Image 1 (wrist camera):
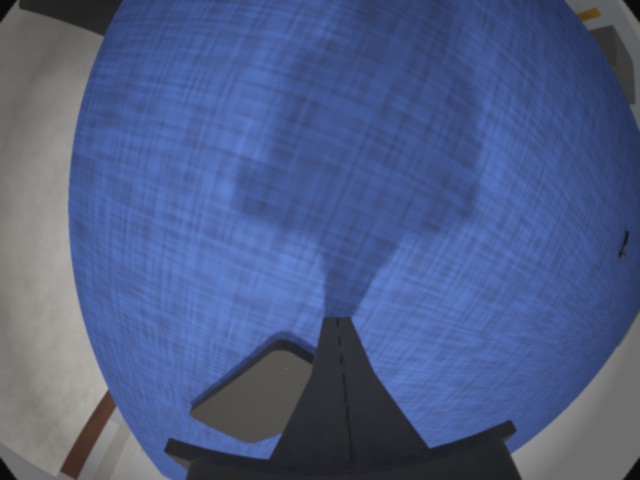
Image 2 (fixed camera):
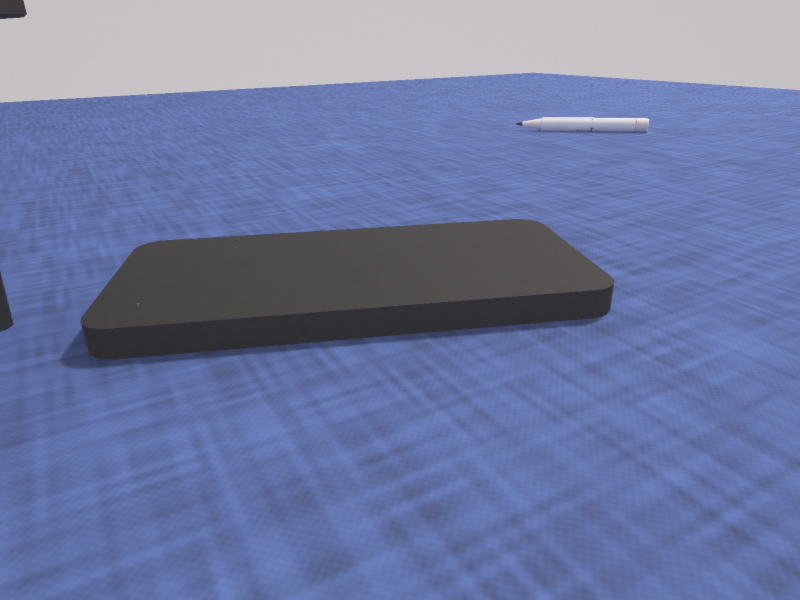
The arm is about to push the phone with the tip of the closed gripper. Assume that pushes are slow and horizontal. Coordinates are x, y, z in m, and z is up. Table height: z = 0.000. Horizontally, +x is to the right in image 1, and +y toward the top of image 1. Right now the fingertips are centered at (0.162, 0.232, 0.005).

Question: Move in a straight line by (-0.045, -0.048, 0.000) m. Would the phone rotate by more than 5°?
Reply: Yes.

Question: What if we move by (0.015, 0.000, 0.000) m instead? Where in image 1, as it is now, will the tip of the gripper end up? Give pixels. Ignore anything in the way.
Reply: (364, 324)
